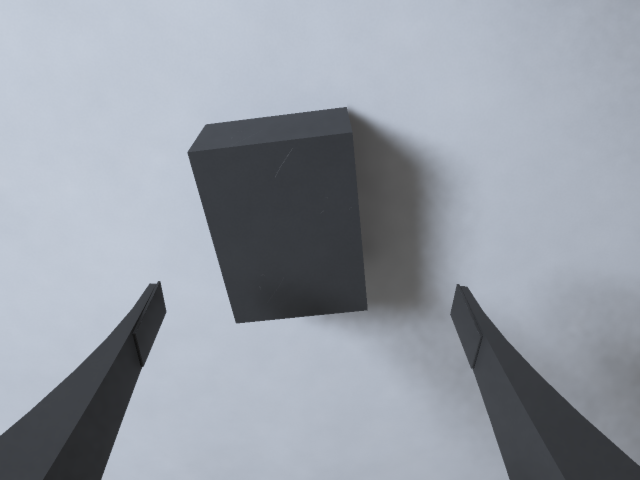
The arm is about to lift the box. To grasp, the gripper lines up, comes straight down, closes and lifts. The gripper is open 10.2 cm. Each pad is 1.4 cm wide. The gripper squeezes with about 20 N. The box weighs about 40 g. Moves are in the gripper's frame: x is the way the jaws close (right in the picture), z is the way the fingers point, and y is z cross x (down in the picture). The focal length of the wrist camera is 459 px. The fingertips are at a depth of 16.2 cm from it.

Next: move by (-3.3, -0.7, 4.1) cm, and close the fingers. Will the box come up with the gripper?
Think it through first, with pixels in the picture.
Open fingertips: (108, 220) and (352, 223)
Their height above the table: 2.1 cm
Way in: a finger hits the box at (357, 222).
Answer: No.

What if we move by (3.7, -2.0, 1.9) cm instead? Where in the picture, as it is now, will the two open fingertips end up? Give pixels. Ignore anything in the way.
(271, 221) and (547, 225)

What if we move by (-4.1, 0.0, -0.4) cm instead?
(40, 303) and (339, 305)

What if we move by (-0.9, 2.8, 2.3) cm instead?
(167, 315) and (407, 317)

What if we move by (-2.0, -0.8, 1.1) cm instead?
(114, 259) and (396, 262)

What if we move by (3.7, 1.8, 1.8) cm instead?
(274, 305) and (523, 307)

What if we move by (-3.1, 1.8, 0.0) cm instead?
(85, 333) and (361, 335)

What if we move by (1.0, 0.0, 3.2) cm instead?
(210, 247) and (457, 250)
